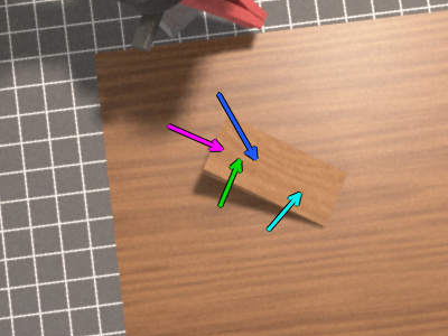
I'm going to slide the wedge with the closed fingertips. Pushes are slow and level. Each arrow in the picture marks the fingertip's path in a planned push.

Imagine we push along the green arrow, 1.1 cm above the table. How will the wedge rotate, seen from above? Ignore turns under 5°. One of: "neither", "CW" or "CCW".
CW

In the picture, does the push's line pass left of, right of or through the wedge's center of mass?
Left of it

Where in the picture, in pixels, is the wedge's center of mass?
[259, 164]

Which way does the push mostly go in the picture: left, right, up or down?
up
